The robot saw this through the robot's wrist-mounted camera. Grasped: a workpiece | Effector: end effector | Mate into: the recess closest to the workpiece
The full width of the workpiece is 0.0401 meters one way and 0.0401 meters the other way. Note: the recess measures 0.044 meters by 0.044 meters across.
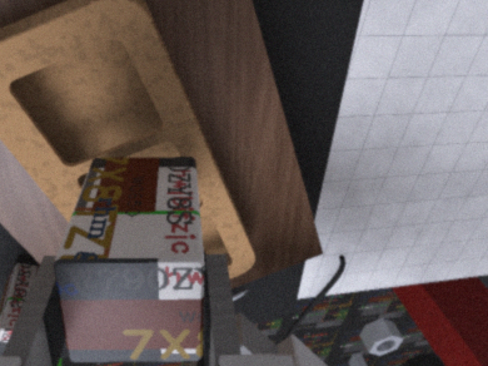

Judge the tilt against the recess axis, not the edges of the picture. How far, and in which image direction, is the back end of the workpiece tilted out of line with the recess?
8° to the left

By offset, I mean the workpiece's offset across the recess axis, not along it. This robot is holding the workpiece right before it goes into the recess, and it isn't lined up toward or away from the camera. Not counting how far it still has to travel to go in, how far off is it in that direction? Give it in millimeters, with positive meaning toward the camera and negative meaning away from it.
+8 mm

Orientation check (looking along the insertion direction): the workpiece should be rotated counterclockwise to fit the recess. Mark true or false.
True

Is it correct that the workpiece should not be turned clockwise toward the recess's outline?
Yes

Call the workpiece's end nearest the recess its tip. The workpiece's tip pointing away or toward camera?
away

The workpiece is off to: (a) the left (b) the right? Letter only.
b

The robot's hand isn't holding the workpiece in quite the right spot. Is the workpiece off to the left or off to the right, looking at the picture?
It's off to the right.
